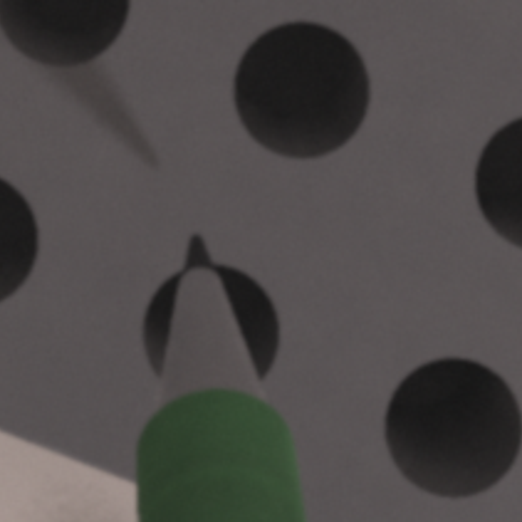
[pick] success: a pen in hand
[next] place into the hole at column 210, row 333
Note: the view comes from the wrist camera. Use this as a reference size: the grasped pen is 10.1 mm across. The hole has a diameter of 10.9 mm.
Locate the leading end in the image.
[196, 239]

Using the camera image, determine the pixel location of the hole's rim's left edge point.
[142, 338]

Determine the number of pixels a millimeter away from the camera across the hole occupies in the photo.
12.9

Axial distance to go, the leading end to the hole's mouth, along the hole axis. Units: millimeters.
4 mm

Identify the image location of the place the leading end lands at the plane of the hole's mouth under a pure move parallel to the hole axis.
[195, 227]

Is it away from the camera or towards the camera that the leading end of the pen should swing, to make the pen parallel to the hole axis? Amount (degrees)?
Away, 20 degrees

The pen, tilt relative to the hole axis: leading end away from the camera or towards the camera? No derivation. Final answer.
Towards

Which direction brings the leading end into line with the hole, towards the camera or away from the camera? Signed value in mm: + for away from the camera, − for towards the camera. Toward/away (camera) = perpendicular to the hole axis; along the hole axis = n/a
8

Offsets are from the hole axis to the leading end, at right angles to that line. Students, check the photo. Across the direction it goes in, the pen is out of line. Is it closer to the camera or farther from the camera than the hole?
Closer

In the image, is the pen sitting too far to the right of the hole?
No

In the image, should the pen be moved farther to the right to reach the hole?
Yes
